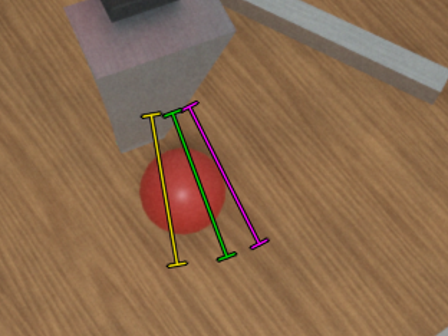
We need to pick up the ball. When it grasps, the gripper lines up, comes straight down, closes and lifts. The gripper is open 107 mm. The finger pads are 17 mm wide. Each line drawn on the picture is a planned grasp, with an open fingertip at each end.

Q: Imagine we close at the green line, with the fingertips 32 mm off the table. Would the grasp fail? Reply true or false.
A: false
